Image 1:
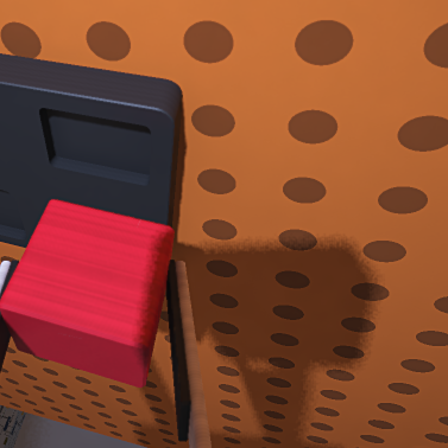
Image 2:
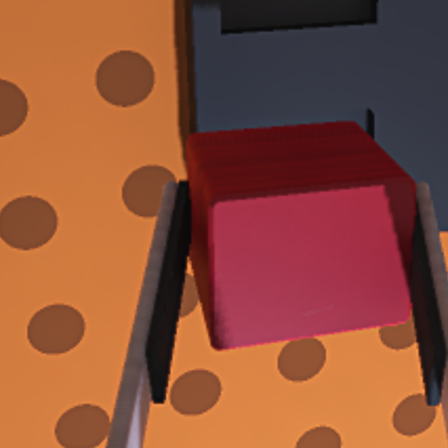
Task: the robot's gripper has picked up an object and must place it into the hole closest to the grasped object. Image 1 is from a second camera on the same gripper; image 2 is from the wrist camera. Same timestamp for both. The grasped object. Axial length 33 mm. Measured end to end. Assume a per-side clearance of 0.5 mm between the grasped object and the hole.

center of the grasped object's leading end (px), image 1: (112, 238)
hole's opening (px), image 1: (95, 148)
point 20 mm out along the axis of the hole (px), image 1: (75, 193)
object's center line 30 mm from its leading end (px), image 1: (77, 338)
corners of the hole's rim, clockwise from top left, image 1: (37, 106), (150, 126), (149, 186), (50, 166)
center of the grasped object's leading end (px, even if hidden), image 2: (273, 189)
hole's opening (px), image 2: (302, 170)
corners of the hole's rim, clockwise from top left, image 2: (226, 121), (374, 107), (373, 215), (230, 234)
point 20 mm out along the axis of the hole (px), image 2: (325, 203)
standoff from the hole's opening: 27.3 mm
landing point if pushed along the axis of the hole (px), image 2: (249, 144)
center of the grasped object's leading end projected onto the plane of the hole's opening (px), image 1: (134, 171)
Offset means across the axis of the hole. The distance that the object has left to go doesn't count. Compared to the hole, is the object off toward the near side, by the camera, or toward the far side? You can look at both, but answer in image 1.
Toward the far side, 4.3 mm.
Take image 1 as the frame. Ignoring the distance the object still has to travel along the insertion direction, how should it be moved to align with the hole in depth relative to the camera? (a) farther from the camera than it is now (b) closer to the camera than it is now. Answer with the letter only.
b
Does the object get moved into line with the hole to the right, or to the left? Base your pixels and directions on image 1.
left
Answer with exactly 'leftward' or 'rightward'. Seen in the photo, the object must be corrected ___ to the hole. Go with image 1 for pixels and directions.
leftward
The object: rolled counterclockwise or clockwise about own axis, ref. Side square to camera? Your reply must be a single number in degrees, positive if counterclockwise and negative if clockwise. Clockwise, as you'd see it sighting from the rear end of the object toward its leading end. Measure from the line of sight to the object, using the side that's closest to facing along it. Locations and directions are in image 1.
11
